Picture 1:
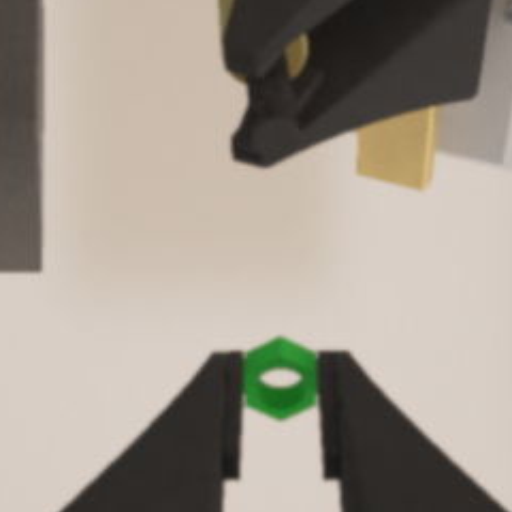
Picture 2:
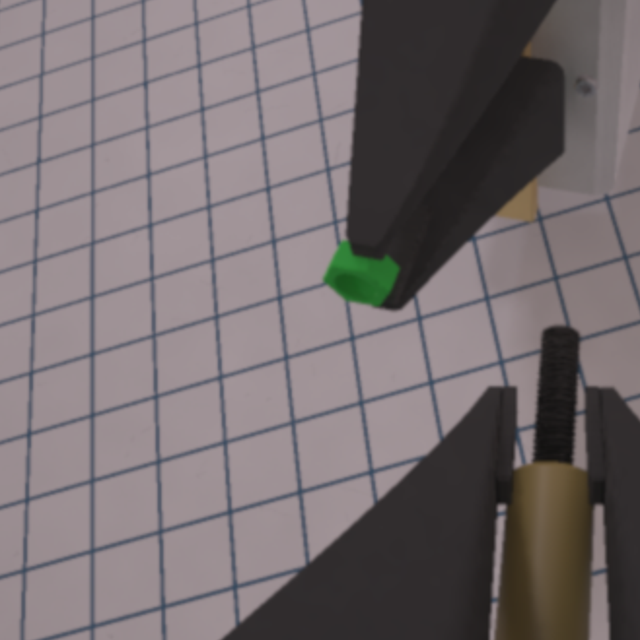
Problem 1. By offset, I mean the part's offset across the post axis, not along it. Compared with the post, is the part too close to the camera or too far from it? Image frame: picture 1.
Too far
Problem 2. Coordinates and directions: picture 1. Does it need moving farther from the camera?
No.
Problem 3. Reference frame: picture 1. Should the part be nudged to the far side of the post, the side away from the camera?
No
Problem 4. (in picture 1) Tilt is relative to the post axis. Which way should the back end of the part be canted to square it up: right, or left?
It should be canted right.
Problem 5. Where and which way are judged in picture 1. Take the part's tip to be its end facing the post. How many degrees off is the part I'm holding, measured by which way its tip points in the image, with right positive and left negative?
3°
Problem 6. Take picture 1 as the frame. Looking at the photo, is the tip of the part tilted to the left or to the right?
To the right.
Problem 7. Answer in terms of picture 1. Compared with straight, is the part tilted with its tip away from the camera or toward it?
It's tilted with its tip away from the camera.
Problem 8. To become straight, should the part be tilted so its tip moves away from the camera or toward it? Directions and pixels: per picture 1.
It should be tilted so its tip moves toward the camera.
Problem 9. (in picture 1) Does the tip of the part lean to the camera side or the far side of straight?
It leans to the far side, by 10°.
